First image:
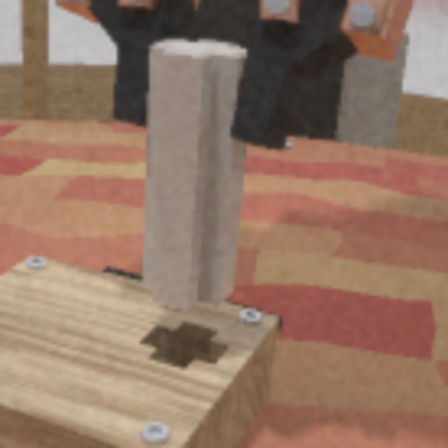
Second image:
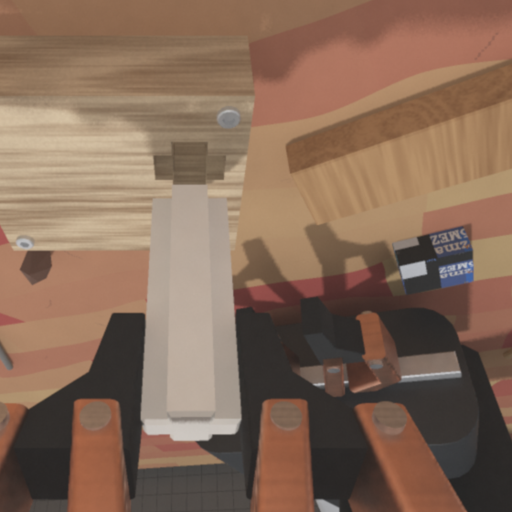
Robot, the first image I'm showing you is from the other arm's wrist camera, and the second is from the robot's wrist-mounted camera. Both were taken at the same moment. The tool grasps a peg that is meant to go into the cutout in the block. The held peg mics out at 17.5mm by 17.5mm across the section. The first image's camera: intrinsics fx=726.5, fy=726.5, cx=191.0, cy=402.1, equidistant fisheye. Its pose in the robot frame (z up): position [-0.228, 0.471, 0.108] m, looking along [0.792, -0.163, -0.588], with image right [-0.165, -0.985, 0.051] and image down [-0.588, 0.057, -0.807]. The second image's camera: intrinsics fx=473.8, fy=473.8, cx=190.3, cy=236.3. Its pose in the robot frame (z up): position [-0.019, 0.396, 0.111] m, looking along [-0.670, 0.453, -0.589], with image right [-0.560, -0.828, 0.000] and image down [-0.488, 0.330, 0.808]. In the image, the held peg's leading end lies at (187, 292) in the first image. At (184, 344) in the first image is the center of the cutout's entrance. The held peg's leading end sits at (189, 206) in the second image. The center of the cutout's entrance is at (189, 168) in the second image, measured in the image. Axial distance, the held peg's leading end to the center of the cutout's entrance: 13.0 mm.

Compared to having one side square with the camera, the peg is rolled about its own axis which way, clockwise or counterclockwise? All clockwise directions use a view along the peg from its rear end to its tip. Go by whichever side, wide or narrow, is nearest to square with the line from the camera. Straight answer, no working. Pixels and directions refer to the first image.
clockwise
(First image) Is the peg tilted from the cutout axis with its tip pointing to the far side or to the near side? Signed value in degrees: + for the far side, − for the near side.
0
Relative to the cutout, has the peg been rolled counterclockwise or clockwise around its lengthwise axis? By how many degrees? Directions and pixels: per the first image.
0°
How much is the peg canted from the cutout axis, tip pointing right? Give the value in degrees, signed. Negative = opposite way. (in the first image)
0
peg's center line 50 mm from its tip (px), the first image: (202, 55)
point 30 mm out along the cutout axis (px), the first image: (191, 217)
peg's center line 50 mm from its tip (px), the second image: (191, 419)
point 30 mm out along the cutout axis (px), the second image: (189, 265)
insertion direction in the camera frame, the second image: [0.00, -0.81, 0.59]
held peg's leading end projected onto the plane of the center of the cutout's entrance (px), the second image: (189, 168)
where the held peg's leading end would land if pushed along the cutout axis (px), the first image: (184, 344)
